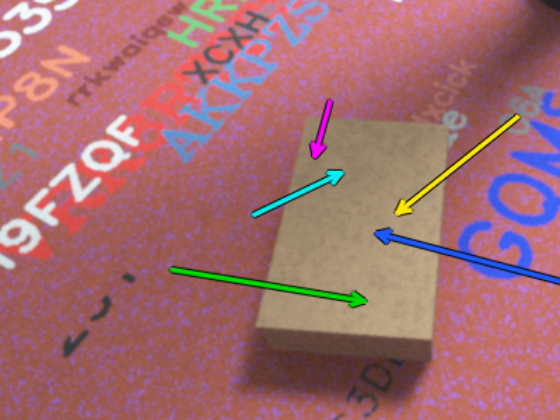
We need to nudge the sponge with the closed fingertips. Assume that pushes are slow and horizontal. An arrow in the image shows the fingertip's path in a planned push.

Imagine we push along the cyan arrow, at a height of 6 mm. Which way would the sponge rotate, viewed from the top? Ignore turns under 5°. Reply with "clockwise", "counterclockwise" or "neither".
clockwise
